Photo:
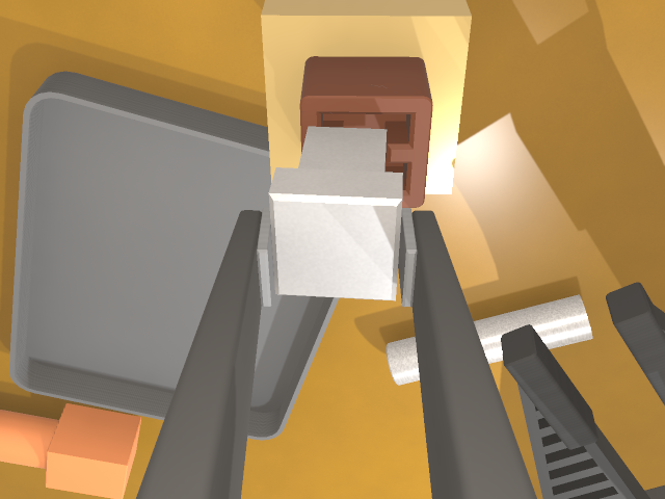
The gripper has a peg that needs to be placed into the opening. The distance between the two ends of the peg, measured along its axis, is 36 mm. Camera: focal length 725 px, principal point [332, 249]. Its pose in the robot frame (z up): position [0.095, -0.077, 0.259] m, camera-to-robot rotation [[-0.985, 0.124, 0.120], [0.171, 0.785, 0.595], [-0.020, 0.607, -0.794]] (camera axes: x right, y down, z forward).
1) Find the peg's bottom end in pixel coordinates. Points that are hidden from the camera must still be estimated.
[347, 160]
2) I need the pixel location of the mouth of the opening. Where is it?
[364, 155]
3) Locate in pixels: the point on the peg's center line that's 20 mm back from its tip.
[340, 207]
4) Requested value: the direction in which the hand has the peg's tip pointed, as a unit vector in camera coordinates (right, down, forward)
[0.08, -0.60, 0.79]
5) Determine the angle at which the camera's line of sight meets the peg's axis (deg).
30.5
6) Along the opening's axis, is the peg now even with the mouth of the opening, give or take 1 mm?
Yes
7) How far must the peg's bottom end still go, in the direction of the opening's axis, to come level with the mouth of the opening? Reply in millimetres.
1 mm
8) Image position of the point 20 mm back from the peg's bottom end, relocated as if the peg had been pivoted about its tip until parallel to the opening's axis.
[346, 208]
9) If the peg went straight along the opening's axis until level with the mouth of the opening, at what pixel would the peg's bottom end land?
[347, 159]
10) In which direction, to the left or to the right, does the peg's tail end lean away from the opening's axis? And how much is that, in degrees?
3.7° left
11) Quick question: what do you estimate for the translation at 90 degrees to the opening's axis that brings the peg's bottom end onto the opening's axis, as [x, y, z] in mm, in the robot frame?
[-4.3, -0.3, 0.0]
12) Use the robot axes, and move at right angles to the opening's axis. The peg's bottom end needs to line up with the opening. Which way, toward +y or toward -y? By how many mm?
0 mm
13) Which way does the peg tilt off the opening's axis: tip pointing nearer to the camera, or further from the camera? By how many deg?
0.2° further
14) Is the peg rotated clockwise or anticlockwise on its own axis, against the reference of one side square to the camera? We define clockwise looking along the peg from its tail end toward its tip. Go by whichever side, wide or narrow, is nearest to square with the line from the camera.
Anticlockwise
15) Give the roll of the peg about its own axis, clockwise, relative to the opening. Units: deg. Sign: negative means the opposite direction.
0.0
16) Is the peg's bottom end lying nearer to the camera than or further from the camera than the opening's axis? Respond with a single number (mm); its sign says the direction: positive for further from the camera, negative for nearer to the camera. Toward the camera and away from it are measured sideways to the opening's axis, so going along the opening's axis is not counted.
1
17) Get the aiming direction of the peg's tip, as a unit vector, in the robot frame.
[-0.06, 0.01, -1.00]
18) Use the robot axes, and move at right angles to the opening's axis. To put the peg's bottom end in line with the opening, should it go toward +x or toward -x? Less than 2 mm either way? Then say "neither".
-x
